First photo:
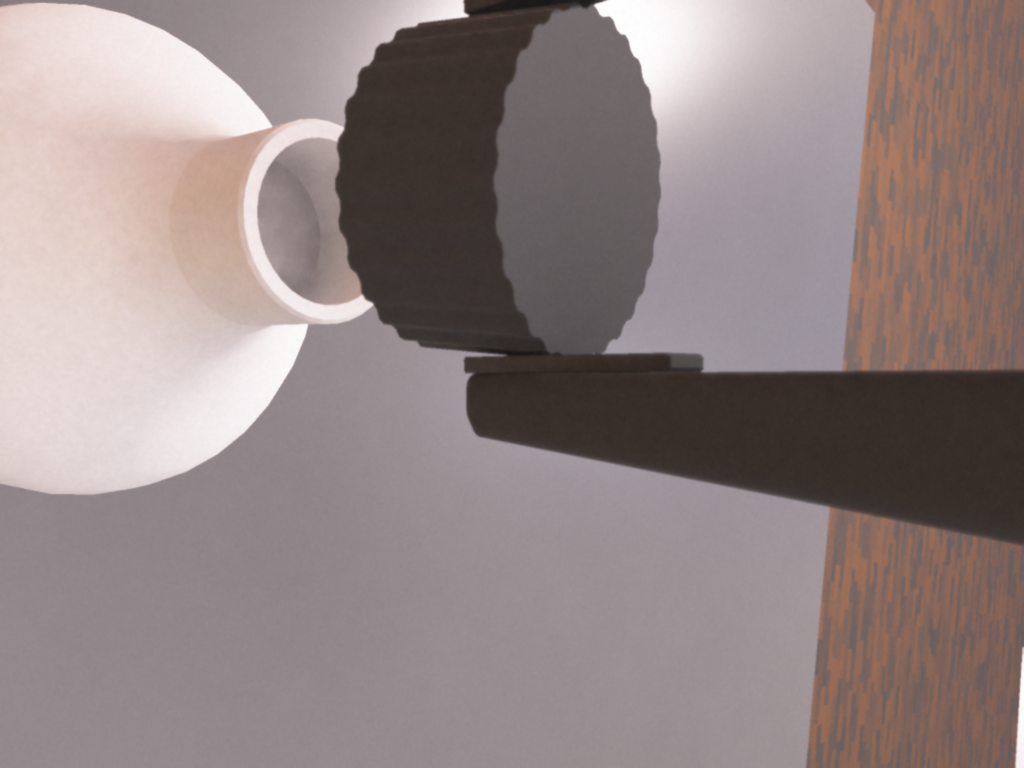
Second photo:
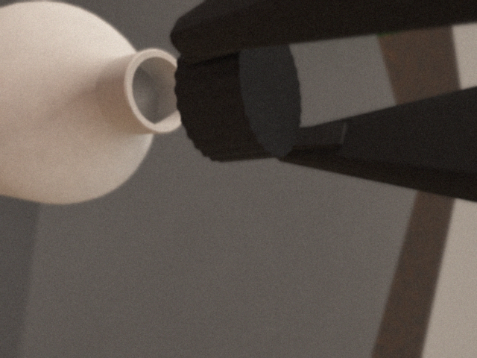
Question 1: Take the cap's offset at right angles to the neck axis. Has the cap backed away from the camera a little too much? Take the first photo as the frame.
No
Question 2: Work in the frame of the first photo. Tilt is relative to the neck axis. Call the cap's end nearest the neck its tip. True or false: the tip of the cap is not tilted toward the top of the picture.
False
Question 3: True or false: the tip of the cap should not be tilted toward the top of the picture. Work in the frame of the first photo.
True
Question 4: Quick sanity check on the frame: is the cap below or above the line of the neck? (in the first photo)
Above
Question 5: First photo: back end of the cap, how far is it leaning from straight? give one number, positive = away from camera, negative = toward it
+7.5°
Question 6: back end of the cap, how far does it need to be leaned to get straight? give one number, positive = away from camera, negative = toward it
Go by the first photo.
-7.5°
